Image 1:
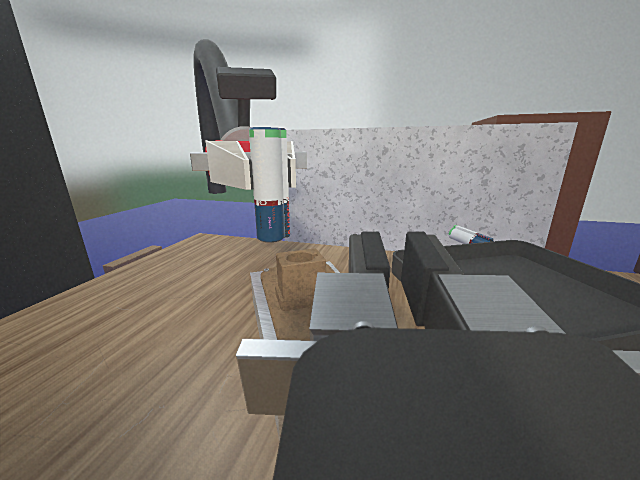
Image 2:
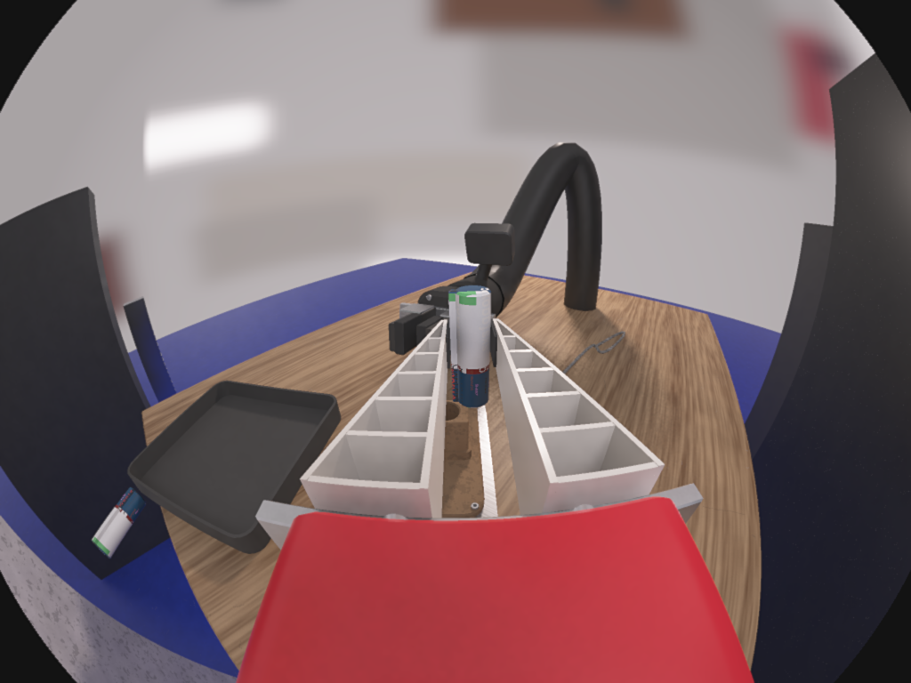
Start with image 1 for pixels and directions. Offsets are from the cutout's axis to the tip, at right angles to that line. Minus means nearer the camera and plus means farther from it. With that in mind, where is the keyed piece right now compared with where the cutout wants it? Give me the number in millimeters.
+3.0 mm

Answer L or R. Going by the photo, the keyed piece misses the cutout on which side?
L
